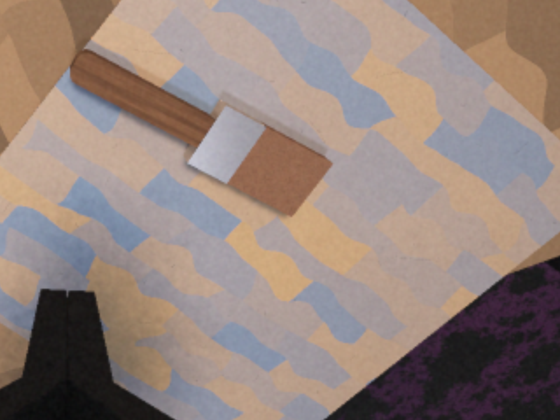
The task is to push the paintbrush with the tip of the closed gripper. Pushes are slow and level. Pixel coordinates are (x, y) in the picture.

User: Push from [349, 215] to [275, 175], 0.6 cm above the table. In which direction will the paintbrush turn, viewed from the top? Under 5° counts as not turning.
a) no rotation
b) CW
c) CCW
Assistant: a
